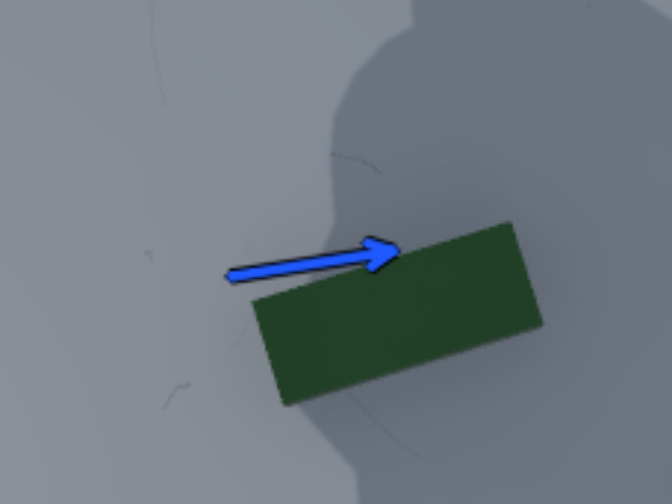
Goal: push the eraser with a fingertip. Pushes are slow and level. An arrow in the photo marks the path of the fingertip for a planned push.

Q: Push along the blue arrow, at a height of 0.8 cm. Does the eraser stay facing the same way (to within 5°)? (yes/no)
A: yes
